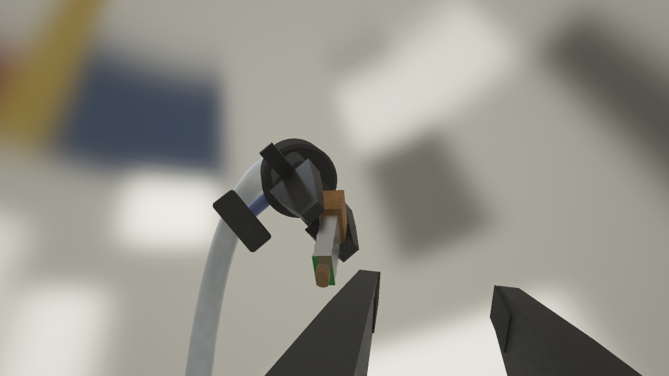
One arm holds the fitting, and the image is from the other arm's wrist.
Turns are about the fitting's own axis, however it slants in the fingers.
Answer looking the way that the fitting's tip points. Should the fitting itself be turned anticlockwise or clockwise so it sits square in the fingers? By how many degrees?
32° clockwise
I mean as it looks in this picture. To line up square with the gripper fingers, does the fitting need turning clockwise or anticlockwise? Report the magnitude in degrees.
32° anticlockwise
